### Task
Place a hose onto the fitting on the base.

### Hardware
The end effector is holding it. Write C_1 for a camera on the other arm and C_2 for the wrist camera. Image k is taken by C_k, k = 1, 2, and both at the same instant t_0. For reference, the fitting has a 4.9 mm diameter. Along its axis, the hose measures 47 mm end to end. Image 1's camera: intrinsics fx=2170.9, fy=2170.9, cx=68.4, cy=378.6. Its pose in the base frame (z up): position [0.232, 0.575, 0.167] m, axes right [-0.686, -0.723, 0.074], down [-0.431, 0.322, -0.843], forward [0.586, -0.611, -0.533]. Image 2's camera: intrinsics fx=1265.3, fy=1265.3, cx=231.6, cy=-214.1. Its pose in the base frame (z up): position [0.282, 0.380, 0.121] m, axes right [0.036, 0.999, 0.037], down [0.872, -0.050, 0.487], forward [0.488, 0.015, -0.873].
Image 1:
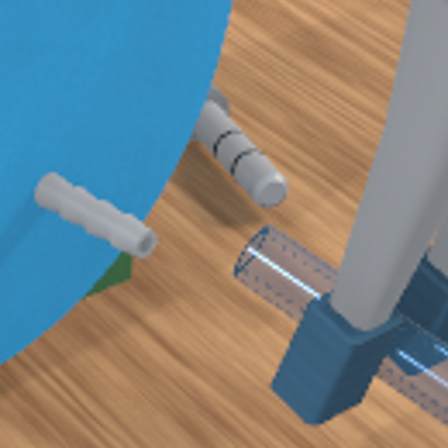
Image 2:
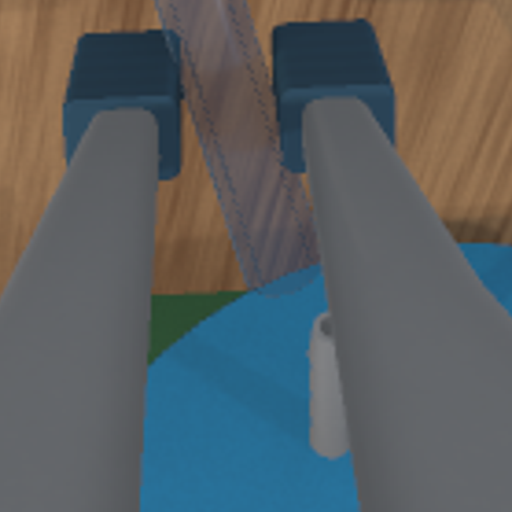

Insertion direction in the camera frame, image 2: [0.04, 0.87, 0.49]
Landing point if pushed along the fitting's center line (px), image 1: (175, 209)

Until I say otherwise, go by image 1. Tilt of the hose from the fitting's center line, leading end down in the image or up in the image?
Up

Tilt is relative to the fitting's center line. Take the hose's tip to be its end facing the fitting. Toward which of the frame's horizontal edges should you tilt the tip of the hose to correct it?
Toward the bottom edge
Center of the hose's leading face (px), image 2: (285, 270)

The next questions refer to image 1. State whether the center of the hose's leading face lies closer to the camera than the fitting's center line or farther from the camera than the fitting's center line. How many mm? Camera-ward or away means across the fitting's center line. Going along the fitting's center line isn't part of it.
Farther, 1.9 mm
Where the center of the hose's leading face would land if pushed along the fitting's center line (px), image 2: (287, 359)
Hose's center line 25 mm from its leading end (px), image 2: (213, 41)
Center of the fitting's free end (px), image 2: (331, 326)
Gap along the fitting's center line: 13.4 mm
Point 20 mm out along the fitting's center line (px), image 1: (260, 307)
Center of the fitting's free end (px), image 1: (146, 244)
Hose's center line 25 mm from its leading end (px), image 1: (413, 361)
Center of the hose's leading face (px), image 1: (251, 250)

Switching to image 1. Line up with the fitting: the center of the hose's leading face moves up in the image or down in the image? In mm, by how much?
Down, 5.8 mm

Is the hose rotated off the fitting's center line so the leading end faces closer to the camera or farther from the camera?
Closer

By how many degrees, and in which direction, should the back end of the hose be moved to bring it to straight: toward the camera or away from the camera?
21°, toward the camera
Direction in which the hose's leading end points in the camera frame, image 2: [0.28, 0.94, 0.20]
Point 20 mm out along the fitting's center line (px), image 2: (331, 191)
